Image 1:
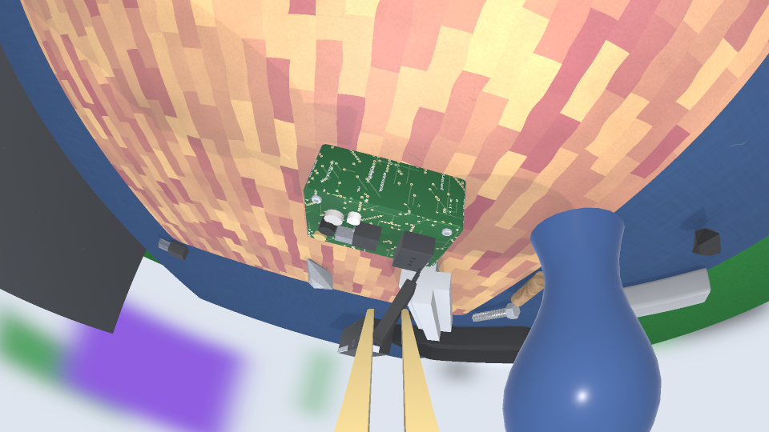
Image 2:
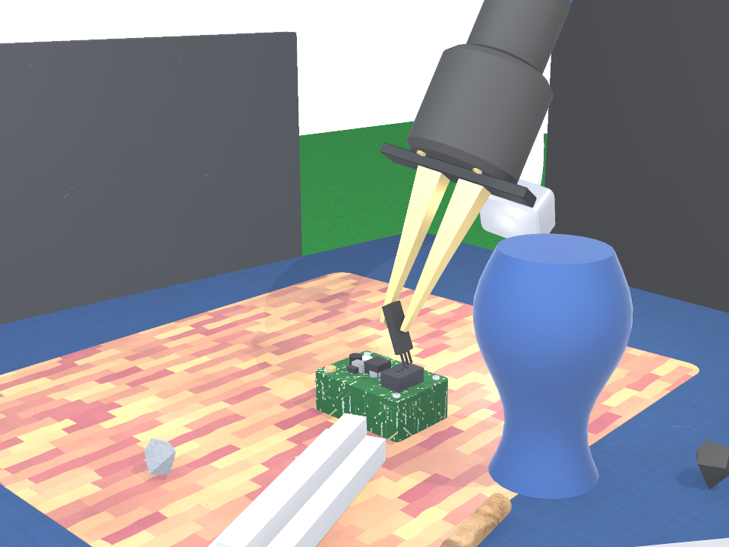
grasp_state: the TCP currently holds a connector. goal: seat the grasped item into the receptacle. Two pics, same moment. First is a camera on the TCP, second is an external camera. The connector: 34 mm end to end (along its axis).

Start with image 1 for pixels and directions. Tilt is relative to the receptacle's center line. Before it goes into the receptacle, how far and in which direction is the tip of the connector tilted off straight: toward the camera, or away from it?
3° away from the camera
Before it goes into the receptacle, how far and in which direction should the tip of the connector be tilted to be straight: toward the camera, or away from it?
3° toward the camera
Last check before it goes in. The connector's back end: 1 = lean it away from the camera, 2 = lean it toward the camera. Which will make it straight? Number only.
1
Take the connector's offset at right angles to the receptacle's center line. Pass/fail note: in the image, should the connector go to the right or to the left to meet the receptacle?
To the left
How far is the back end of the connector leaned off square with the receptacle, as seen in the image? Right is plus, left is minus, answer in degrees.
-20°
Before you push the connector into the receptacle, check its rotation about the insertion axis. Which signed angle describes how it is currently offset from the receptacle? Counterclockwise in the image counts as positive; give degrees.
+10°
